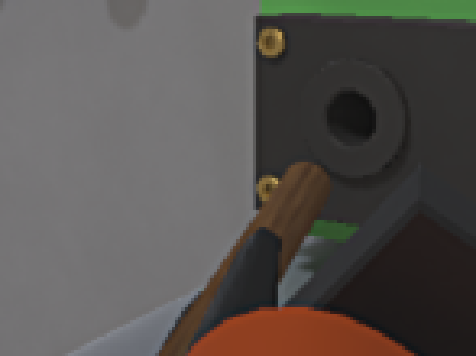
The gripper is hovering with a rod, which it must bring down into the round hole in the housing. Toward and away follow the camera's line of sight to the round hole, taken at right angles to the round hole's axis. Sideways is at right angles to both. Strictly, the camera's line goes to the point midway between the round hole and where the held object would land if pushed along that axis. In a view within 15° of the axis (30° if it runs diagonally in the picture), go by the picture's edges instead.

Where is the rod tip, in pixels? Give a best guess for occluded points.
(307, 185)
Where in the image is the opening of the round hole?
(349, 119)
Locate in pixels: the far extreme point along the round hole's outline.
(326, 127)
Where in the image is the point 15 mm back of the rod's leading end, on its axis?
(286, 218)
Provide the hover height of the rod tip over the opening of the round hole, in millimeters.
17.5
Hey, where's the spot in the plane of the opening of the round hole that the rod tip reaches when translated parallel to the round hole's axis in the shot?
(349, 169)
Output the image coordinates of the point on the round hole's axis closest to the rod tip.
(307, 131)
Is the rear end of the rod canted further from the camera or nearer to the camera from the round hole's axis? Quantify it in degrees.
9.4° nearer
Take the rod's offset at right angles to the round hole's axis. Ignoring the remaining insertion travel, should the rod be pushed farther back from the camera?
No.
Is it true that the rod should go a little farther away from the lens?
No
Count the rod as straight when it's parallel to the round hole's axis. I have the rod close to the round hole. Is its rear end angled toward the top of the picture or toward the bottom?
Bottom
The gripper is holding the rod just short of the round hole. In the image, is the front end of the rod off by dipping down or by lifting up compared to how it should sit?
up
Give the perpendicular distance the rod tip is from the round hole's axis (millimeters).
10.4
